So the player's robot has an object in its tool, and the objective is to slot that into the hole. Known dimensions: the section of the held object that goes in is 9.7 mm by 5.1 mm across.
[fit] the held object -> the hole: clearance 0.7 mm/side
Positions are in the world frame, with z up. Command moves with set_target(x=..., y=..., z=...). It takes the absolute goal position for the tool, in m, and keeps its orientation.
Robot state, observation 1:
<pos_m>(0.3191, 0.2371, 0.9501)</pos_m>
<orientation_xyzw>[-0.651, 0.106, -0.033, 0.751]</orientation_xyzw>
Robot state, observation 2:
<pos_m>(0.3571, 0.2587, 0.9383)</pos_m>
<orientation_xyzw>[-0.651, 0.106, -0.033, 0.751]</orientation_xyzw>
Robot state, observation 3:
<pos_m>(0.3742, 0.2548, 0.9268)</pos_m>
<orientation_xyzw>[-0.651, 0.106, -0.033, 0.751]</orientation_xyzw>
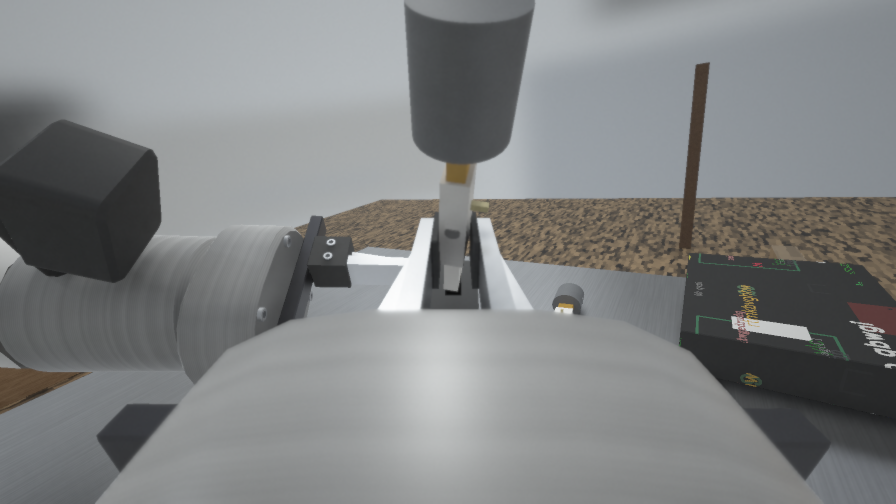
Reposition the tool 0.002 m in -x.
set_target(x=0.3722, y=0.2548, z=0.9268)
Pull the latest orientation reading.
[-0.651, 0.106, -0.033, 0.751]
